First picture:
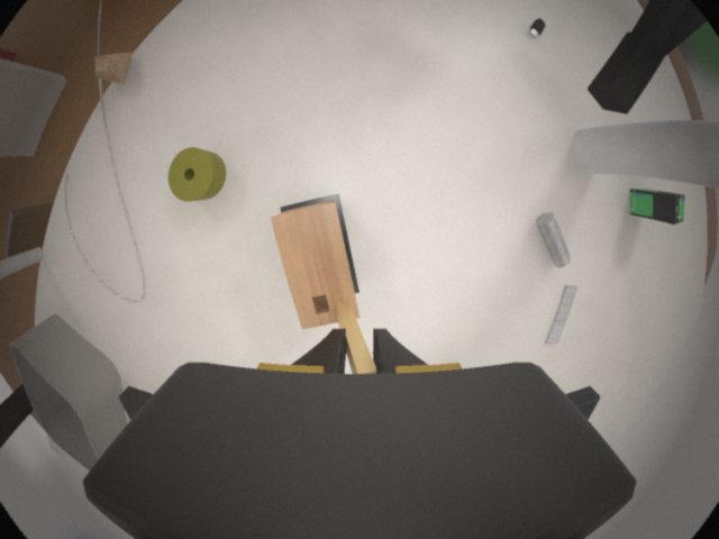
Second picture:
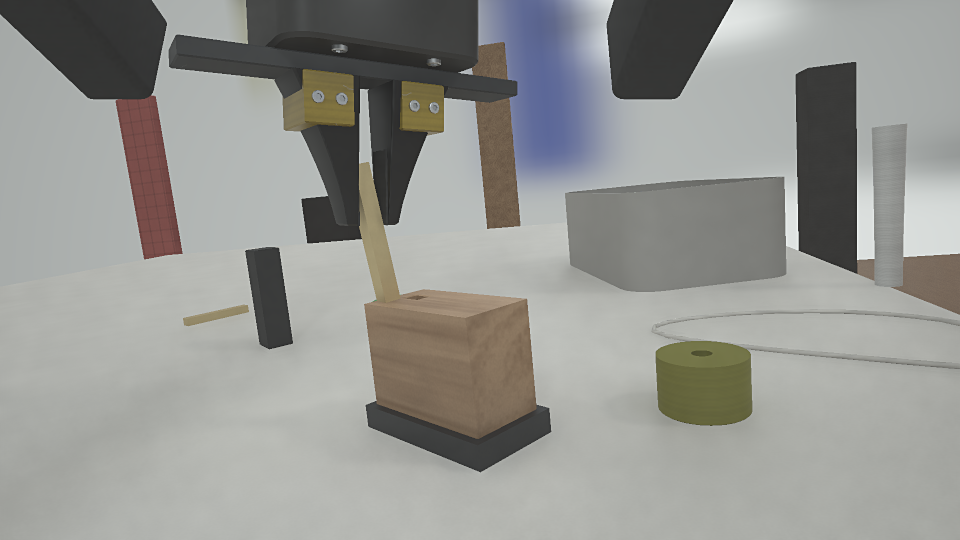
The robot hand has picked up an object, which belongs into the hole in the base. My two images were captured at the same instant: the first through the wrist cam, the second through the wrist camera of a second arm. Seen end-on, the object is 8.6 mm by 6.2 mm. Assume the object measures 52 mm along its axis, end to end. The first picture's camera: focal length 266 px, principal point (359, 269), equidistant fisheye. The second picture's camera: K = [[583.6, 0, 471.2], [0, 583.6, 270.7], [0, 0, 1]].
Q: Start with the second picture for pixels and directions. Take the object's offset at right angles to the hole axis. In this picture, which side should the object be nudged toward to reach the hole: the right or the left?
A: It should be nudged toward the right.
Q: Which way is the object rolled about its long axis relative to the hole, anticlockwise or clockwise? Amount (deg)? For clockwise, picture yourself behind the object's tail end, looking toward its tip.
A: clockwise, 11.1°
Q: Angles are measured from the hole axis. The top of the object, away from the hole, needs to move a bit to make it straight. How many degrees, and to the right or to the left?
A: 6.2° to the right
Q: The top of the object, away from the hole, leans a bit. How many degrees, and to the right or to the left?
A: 6.2° to the left
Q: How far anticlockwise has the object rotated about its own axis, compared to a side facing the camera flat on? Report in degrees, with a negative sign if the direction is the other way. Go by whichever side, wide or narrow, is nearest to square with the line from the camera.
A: +22.4
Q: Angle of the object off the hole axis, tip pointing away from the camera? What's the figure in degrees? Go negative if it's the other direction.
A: +1.1
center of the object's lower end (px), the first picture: (343, 310)
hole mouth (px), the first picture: (320, 305)
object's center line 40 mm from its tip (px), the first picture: (359, 360)
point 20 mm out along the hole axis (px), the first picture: (319, 324)
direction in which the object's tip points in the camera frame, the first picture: [-0.20, -0.31, 0.93]
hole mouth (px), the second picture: (416, 297)
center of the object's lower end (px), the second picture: (388, 299)
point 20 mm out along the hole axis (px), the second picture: (411, 246)
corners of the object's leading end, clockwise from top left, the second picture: (376, 301), (391, 296), (400, 298), (386, 303)
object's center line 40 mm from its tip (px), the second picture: (364, 197)
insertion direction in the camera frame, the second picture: [0.10, 0.98, 0.14]
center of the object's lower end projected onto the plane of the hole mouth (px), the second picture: (388, 301)
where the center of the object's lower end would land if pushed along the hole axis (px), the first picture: (343, 309)
